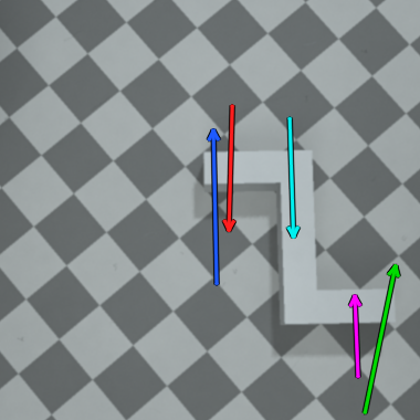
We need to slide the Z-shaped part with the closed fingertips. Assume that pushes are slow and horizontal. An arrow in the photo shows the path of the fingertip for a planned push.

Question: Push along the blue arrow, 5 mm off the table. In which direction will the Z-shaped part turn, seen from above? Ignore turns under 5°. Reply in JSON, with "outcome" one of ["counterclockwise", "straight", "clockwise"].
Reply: {"outcome": "clockwise"}

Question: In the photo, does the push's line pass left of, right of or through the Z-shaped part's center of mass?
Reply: Left of it

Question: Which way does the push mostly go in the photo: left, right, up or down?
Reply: up
